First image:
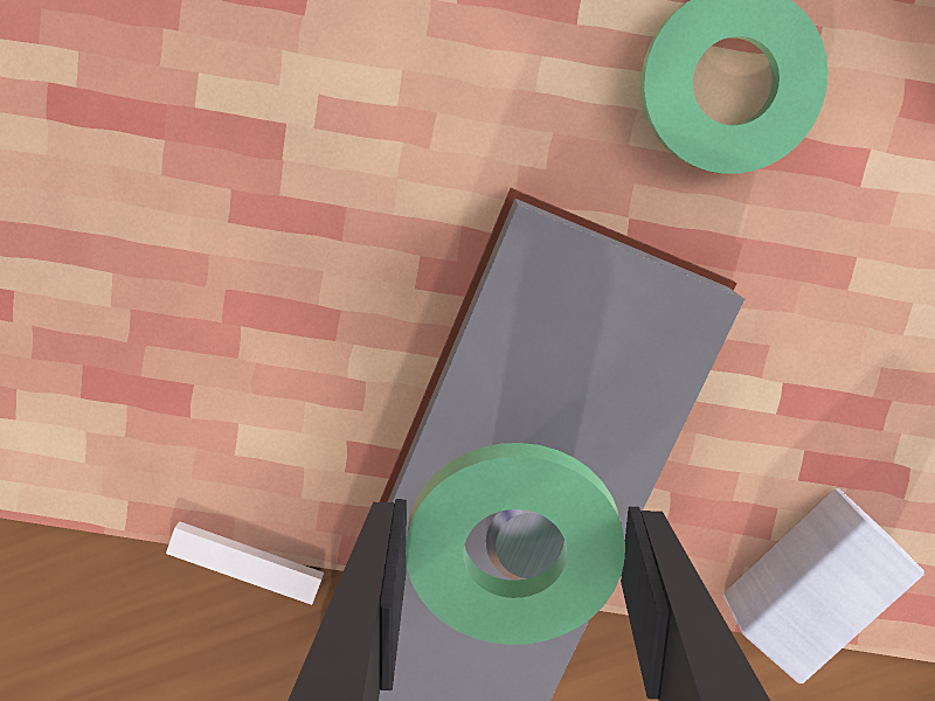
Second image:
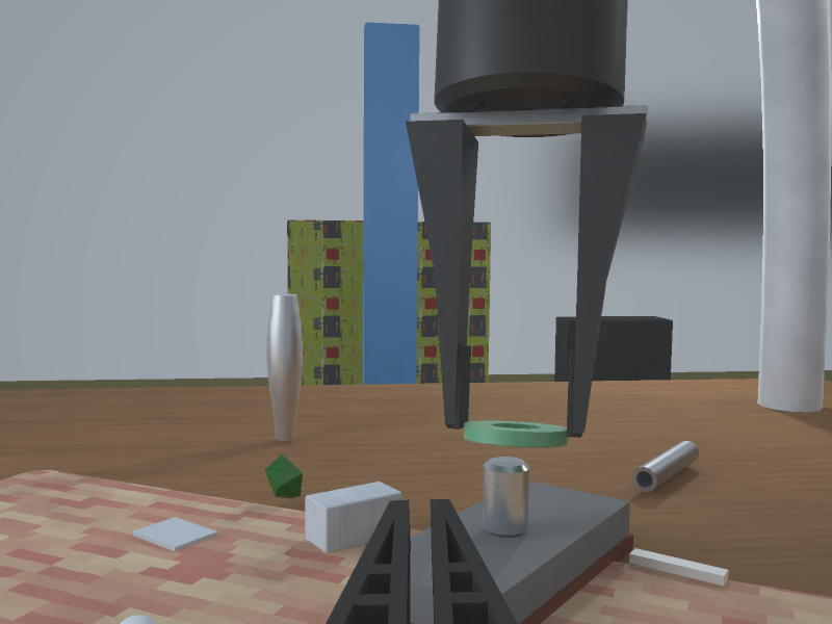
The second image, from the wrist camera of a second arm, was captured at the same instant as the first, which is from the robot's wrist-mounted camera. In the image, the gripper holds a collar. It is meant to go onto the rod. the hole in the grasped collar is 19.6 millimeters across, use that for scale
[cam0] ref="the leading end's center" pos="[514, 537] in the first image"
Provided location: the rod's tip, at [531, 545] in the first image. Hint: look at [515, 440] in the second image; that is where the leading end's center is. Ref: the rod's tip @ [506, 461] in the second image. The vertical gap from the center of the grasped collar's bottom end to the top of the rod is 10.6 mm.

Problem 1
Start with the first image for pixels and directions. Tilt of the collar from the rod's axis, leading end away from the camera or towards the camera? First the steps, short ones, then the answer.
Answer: If it were straight, the collar would be seen about 24° from end-on
It's seen about 32° from end-on
Its rear end leans 32 - 24 = 8° away from the camera, so its leading end points towards the camera
Answer: towards

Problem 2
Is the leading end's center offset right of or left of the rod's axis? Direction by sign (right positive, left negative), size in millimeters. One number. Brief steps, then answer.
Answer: Leading end at [514, 537], rod at [531, 545]
Gap along the axis ≈ 10.6 mm
Pushed straight on, it lands at [512, 516]
Its miss has a component of 15.9 px left
Scale that way ≈ 4.88 px/mm
Offset = 15.9 / 4.88 = 3.3 mm
Answer: -3.3

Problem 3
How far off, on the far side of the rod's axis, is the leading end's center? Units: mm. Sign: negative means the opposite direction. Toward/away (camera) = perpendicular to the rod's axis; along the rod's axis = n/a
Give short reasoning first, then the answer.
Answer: The first image: leading end at [514, 537], rod at [531, 545]
The second image: leading end at [515, 440], rod at [506, 461]
Let g be the gap along the axis, d the offset away from the first image's camera, and s the offset to the right in the first image
s ≈ -3.3 mm
In the first image it looks -2.0 mm out along the axis: 0.42 g + 0.91 d + 0.02 s = -2.0
In the second image it looks 8.3 mm out along the axis: 0.96 g + 0.27 d = 8.3
Solving: g = 10.6 mm, d = -7.0 mm
Answer: -7.0

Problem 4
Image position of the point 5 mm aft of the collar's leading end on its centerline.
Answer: [515, 551]

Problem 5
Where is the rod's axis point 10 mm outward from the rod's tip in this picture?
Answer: [534, 567]

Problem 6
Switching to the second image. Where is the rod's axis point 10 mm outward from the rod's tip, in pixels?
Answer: [507, 437]

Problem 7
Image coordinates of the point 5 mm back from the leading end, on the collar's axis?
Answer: [515, 428]

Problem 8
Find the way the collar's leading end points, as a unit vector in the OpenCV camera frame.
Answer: [-0.04, 1.00, -0.04]

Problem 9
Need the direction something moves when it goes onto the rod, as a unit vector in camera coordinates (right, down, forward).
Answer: [-0.01, 1.00, 0.09]

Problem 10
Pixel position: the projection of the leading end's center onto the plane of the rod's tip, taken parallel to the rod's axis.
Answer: [514, 466]
